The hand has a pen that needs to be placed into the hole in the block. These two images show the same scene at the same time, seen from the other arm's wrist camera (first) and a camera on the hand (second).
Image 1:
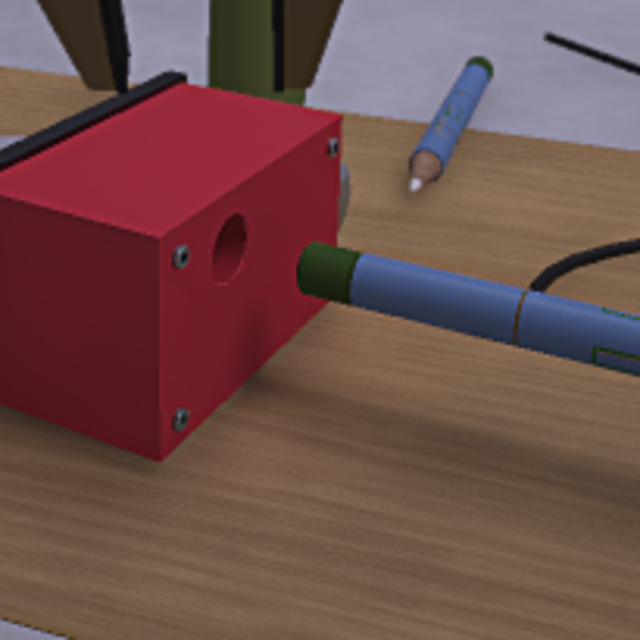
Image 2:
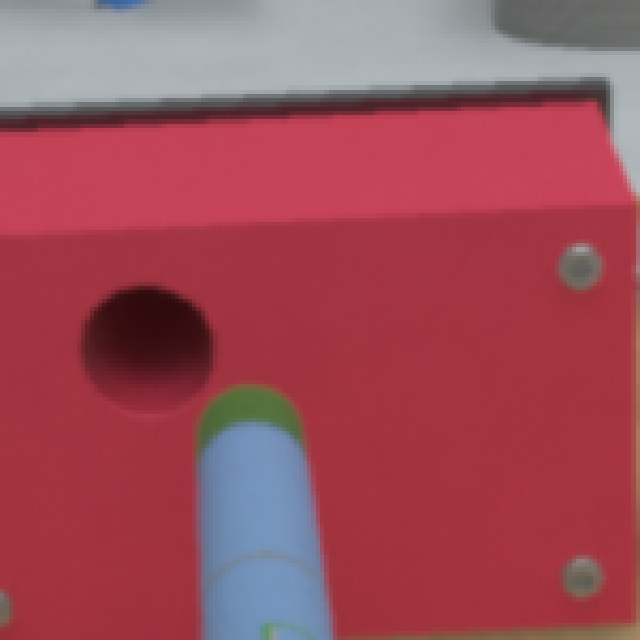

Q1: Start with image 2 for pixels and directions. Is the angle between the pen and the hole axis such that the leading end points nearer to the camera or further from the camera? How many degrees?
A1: 1 degree further

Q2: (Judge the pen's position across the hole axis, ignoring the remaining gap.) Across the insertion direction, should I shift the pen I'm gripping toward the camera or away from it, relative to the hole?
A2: I should shift it toward the camera.

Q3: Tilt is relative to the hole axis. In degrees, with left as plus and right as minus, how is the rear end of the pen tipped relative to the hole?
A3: -3°

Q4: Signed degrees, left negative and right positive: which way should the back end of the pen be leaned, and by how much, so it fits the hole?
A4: -3°
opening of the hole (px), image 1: (230, 249)
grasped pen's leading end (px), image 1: (304, 266)
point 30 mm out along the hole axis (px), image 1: (383, 290)
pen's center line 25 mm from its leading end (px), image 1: (434, 297)
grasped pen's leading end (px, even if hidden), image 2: (249, 433)
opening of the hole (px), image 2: (148, 352)
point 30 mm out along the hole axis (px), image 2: (128, 466)
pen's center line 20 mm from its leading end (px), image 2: (256, 514)
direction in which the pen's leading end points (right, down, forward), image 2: [-0.08, -0.48, 0.87]
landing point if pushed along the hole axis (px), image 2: (251, 396)
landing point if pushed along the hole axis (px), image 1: (255, 253)
